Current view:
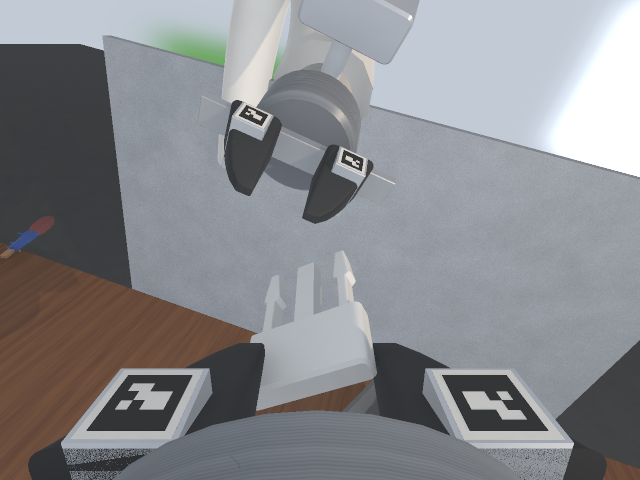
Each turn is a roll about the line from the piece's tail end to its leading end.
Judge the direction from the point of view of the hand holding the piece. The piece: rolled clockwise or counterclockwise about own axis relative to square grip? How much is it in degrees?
26° counterclockwise

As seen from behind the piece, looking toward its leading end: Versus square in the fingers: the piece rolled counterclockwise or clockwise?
Counterclockwise
